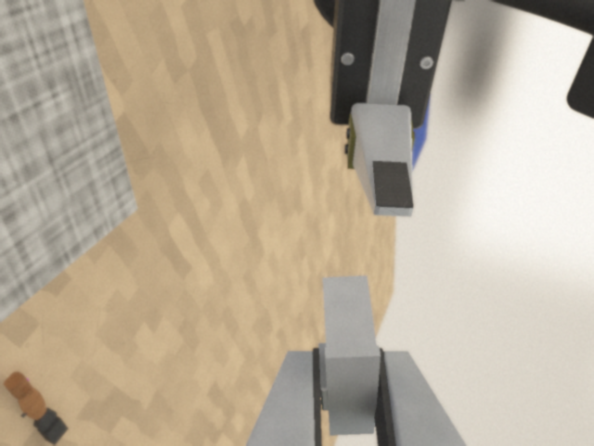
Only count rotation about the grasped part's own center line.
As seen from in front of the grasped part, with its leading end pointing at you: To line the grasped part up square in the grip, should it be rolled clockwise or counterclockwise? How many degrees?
4° counterclockwise

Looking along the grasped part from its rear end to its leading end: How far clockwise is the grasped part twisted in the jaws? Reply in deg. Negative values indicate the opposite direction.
-4

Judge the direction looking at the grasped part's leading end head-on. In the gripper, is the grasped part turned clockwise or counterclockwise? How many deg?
4° clockwise
